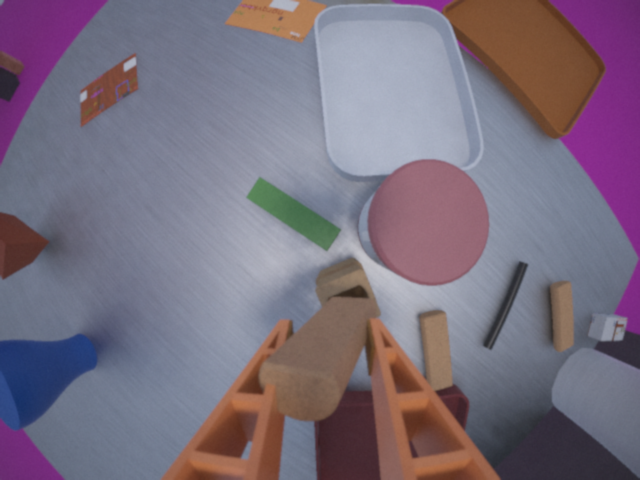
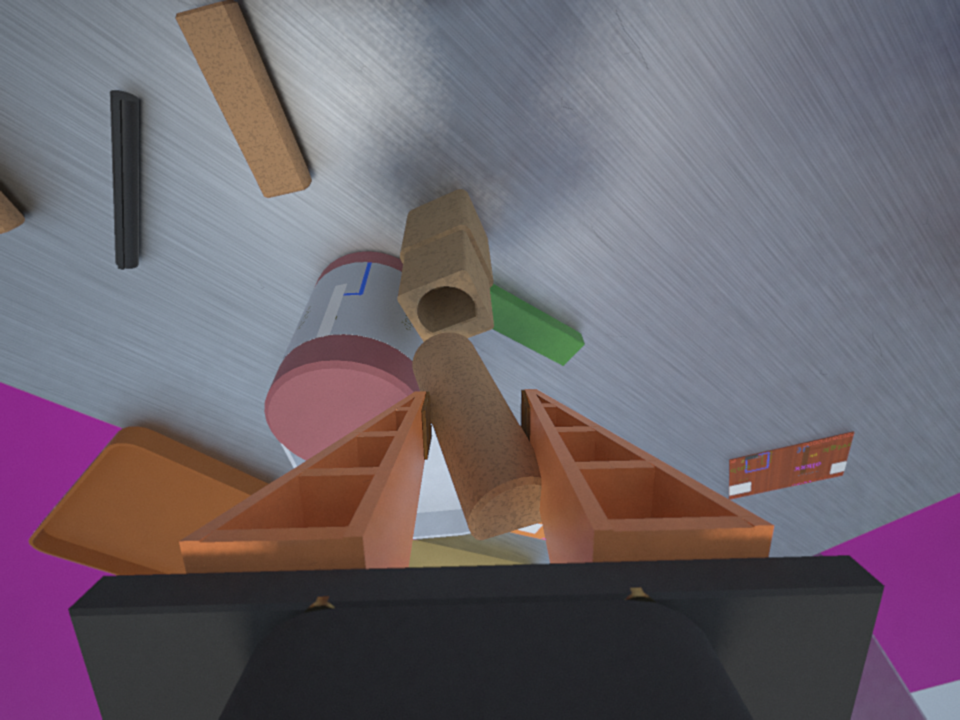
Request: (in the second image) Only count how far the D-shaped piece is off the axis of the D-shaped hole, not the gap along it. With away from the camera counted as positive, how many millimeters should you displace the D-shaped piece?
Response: -2 mm
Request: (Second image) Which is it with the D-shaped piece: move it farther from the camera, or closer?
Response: Move it closer to the camera, 2 mm.
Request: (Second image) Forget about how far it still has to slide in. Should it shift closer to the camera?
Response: Yes
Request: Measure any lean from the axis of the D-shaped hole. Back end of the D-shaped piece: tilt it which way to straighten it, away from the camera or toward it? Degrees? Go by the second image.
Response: Away from the camera, 6°
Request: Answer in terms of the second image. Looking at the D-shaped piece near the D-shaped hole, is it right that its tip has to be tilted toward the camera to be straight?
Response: Yes
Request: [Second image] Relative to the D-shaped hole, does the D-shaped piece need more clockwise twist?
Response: No.
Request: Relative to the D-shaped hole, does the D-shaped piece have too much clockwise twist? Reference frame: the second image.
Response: Yes.
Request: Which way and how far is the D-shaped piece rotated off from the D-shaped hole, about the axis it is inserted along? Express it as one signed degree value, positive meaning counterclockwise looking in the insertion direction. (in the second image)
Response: -22°
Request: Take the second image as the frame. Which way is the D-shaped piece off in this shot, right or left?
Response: It's off to the left.
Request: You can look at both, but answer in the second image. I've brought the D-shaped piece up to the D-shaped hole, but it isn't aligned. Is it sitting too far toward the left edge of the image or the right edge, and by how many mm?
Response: The left edge, 1 mm
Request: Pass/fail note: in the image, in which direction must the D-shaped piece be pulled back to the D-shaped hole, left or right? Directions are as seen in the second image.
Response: Right
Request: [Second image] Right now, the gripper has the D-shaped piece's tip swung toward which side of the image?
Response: Left
